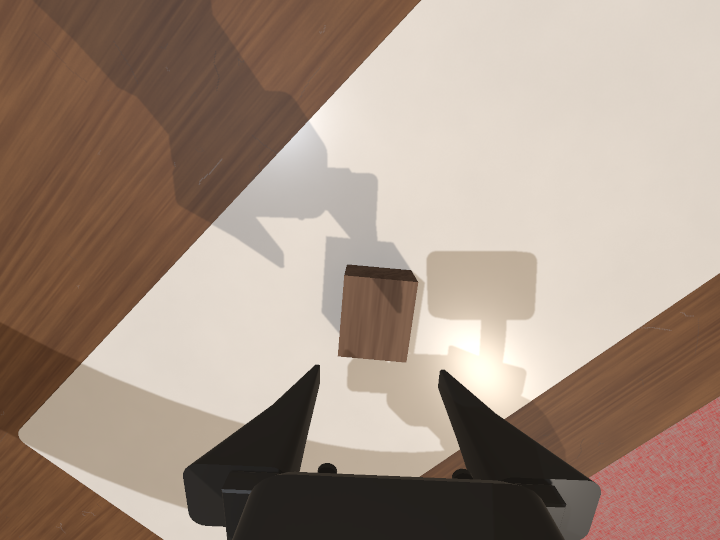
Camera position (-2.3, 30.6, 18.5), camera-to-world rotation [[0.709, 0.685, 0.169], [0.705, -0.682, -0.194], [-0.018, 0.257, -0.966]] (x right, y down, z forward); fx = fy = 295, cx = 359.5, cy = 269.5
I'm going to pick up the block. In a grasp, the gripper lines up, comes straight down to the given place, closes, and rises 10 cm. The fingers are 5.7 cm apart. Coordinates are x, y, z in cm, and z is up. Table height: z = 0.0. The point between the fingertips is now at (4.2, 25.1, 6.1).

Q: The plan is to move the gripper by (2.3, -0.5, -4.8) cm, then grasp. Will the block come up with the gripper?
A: No.
